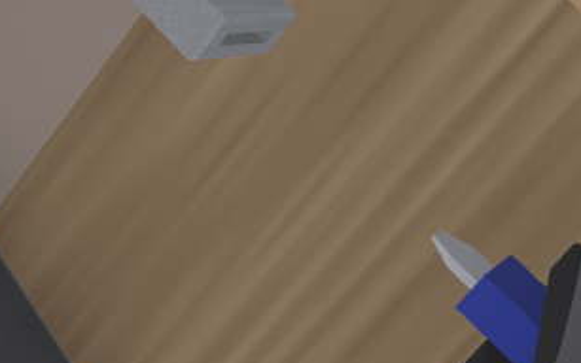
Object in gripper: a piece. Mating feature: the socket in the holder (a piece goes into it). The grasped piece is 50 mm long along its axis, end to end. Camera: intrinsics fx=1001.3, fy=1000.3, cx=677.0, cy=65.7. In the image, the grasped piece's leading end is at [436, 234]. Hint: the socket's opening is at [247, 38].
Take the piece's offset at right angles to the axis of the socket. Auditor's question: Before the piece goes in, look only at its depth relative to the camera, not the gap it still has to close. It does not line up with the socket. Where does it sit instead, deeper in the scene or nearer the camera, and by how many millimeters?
Deeper in the scene, 25.6 mm

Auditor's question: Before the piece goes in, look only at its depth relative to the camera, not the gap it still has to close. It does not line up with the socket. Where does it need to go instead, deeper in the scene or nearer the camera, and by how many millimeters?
Nearer the camera, 25.6 mm

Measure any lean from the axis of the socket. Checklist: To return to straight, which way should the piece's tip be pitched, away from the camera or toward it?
The tip should be pitched 3° away from the camera.

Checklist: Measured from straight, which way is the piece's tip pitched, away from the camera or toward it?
The tip is pitched 3° toward the camera.

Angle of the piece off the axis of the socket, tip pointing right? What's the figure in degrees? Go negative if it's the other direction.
-2
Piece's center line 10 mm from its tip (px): [494, 289]
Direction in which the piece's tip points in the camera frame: [-0.73, -0.68, 0.07]
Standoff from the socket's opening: 23.9 mm
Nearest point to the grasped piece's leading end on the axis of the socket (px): [404, 199]
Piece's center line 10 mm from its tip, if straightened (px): [492, 291]
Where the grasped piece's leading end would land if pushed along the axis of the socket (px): [309, 102]
